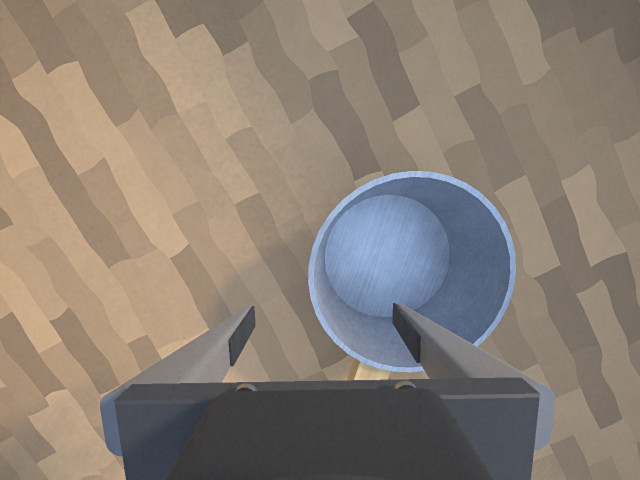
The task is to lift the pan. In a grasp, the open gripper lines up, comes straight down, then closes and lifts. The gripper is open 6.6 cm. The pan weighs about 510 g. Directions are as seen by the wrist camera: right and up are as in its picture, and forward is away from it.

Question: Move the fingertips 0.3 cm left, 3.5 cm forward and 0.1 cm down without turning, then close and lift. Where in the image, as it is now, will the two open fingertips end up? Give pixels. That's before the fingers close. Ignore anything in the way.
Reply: [265, 300] and [371, 298]

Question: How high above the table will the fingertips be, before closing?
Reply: 6.5 cm

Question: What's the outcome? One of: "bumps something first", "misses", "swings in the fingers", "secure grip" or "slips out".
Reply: misses

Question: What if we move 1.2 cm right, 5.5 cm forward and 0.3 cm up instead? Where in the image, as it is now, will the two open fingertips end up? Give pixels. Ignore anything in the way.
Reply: [292, 288] and [386, 286]

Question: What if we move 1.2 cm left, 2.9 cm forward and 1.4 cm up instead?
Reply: [248, 276] and [359, 274]

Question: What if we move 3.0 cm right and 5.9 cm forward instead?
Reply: [317, 290] and [409, 288]

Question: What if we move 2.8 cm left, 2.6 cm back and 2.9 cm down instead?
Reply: [162, 412] and [337, 409]

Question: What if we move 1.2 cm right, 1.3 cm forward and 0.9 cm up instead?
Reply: [283, 291] and [407, 288]

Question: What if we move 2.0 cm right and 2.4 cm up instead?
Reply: [297, 265] and [435, 262]

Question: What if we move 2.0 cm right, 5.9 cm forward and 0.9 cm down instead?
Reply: [304, 302] and [396, 300]

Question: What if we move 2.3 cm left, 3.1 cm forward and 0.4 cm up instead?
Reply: [230, 293] and [338, 291]
